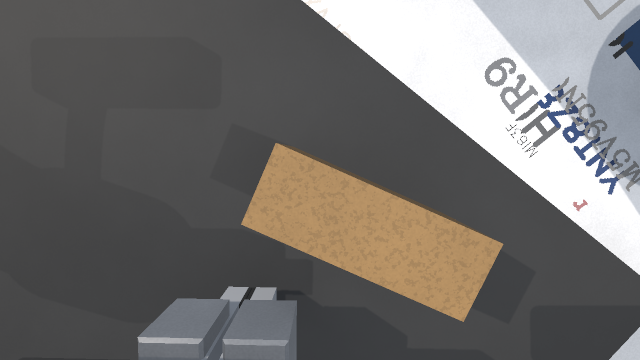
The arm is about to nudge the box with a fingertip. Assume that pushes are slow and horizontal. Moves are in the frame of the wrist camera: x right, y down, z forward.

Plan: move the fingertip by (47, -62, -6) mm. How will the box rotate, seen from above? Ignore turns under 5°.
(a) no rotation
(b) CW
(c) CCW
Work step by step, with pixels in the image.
The push goes from (252, 310) to (362, 168).
In the image, it goes mostly up.
The center of mass is at (361, 217). Projected to the push's height, it's at (357, 210).
The push's line passes left of the center of mass.
Pushing up, left of the center of mass, turns it clockwise.
Answer: b

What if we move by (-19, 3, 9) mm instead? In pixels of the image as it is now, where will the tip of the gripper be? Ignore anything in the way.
(215, 310)
